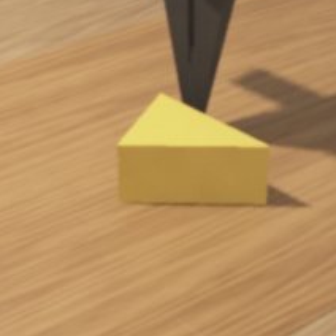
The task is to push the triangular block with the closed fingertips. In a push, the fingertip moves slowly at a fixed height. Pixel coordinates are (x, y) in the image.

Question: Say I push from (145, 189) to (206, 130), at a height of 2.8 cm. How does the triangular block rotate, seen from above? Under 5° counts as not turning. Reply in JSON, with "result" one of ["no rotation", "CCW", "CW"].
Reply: {"result": "CCW"}
